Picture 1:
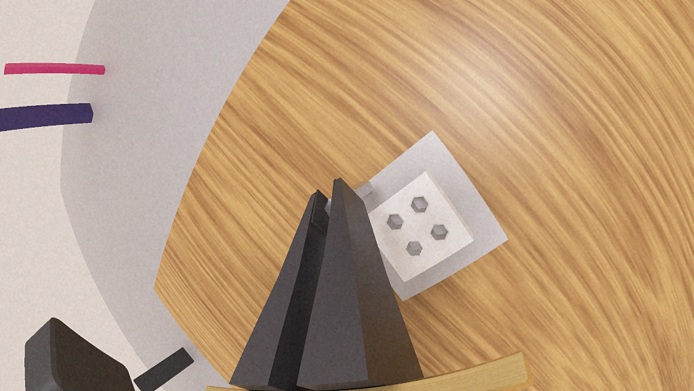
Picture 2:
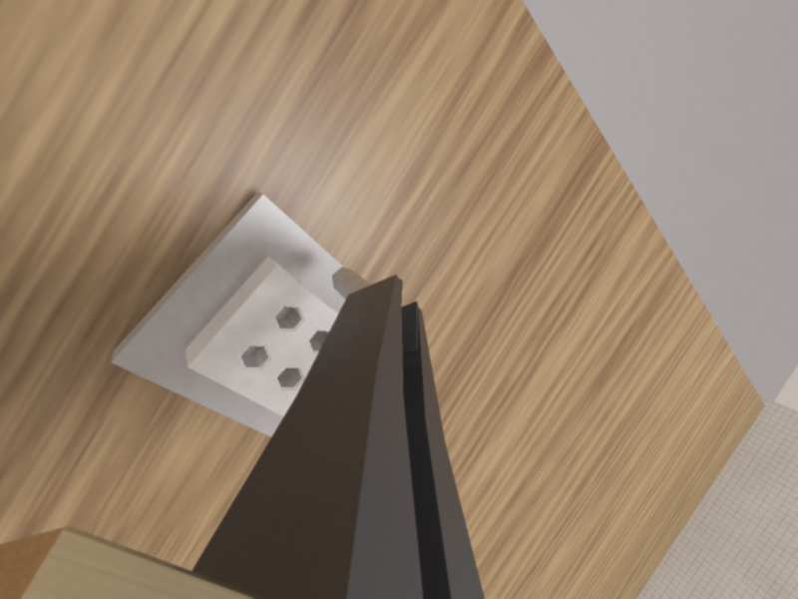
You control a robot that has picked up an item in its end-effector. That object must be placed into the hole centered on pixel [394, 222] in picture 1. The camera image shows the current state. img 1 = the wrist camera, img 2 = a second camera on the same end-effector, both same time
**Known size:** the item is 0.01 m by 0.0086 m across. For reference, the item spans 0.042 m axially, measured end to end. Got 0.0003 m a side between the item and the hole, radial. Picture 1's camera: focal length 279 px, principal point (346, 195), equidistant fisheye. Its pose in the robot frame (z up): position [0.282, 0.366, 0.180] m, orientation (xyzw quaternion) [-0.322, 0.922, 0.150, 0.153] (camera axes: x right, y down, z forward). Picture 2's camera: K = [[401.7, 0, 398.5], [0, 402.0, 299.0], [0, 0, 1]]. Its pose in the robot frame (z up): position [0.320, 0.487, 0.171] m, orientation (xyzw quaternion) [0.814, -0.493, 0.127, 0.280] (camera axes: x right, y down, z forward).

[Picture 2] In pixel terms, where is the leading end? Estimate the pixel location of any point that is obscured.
(343, 278)
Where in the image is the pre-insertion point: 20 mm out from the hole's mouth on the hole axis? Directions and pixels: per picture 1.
(386, 232)
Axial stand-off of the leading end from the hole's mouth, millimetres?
8.9 mm
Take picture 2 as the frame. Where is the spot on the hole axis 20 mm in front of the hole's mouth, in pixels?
(304, 339)
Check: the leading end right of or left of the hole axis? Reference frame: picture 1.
left
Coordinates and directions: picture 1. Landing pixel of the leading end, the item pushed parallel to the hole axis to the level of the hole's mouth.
(370, 186)
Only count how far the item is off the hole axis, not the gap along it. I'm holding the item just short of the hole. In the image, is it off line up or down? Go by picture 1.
up
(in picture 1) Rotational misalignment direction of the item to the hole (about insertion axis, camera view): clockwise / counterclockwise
clockwise
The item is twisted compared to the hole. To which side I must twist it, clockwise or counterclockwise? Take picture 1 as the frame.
Counterclockwise
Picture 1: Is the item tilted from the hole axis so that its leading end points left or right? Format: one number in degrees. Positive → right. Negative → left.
0.6
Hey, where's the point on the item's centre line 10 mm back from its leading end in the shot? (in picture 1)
(359, 192)
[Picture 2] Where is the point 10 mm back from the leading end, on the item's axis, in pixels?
(351, 286)
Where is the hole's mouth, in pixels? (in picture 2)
(289, 318)
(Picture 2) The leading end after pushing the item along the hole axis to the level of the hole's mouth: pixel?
(334, 272)
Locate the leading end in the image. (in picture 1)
(365, 188)
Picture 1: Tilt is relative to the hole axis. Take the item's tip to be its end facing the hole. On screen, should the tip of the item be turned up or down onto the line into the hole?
down
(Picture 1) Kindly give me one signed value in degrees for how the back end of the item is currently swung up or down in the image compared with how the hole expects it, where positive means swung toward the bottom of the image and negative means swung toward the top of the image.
+3.2°
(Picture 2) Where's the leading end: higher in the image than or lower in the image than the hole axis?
higher
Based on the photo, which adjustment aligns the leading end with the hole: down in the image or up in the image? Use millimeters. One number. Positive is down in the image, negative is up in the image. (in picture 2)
16.2
